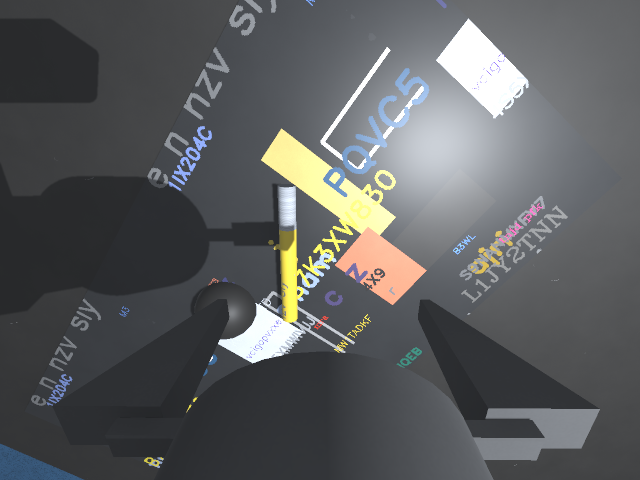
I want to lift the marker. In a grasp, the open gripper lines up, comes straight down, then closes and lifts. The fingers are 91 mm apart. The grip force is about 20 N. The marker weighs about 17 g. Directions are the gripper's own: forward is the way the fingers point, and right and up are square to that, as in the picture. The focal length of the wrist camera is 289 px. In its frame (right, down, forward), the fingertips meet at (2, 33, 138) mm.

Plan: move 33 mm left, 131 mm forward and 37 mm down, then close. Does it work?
No

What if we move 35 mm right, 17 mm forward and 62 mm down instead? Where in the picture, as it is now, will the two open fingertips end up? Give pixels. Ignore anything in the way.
(305, 378) and (455, 378)

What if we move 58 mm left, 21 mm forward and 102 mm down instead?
(170, 417) and (305, 418)
